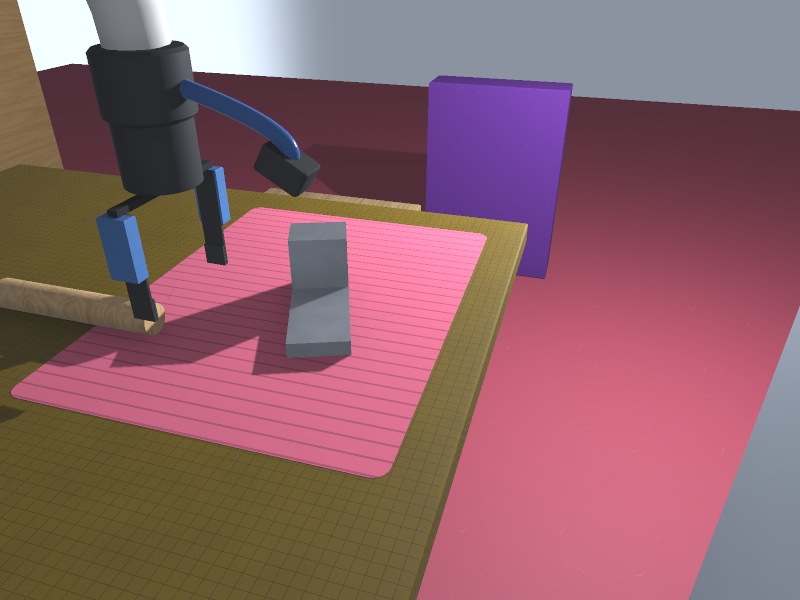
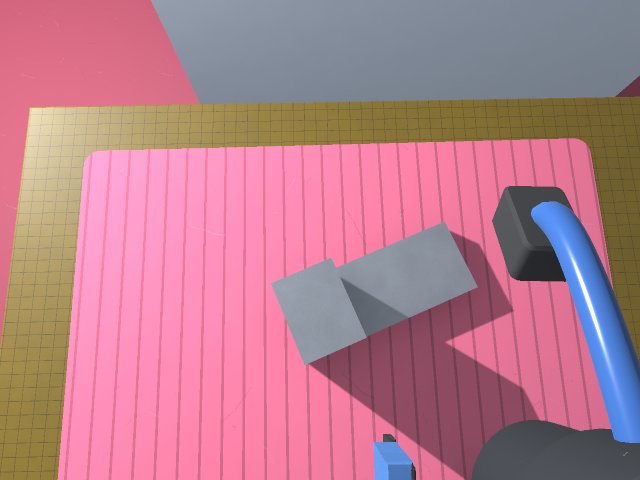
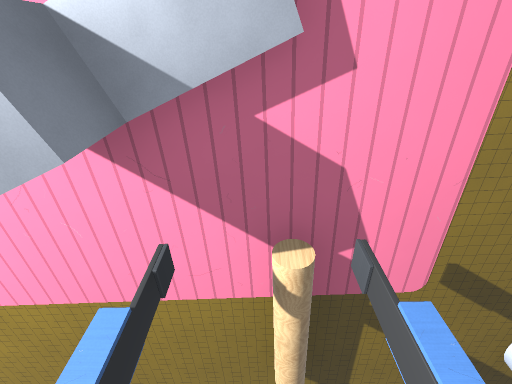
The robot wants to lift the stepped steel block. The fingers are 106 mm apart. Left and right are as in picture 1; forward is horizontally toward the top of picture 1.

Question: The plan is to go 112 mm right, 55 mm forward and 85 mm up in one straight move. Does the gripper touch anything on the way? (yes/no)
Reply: no
